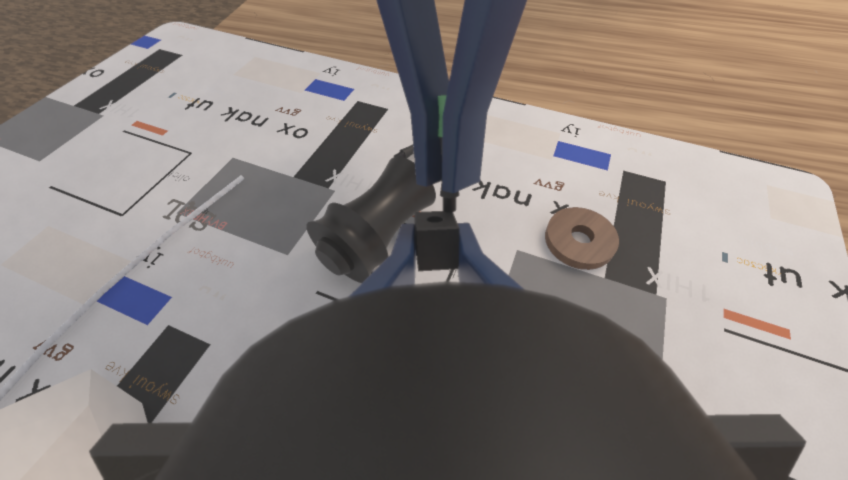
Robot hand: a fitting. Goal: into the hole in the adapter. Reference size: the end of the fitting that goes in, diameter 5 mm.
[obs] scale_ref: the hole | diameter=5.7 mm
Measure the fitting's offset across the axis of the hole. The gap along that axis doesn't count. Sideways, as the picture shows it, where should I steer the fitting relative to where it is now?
Further left
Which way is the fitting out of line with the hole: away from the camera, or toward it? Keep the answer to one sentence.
It is out of line away from the camera.
